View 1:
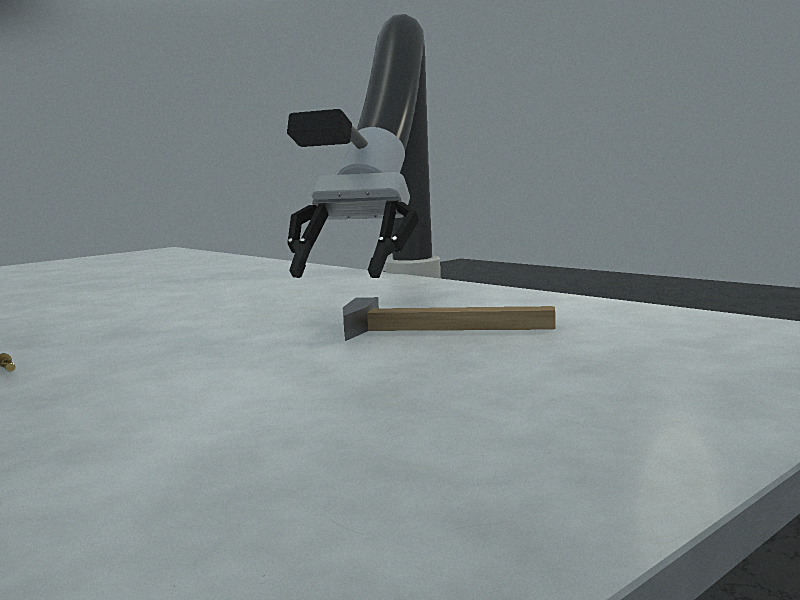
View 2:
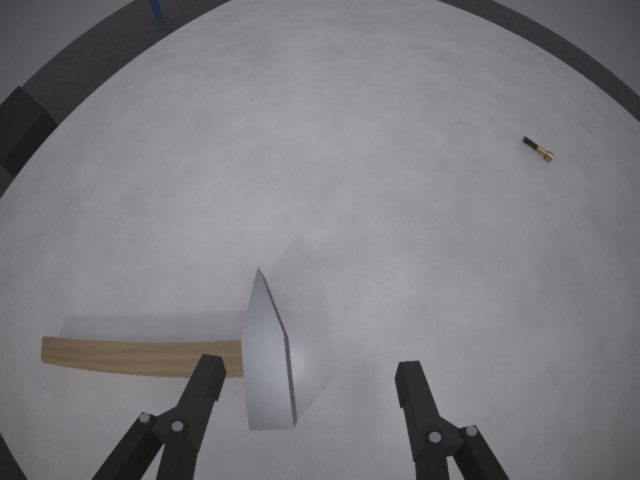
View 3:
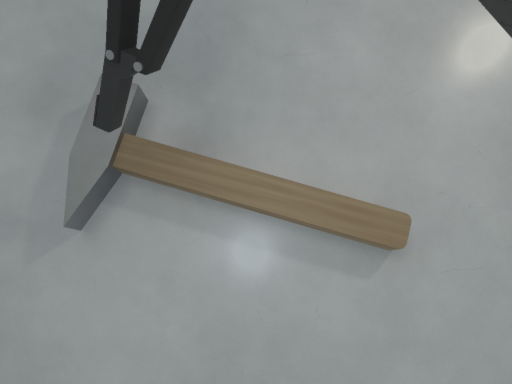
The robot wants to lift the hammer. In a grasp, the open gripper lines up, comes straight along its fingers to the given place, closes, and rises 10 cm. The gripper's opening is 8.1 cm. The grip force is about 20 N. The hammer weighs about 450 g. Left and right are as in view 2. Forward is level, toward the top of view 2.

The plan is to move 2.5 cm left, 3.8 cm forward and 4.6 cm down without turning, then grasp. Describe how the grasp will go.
It's held firmly, and lifts cleanly.
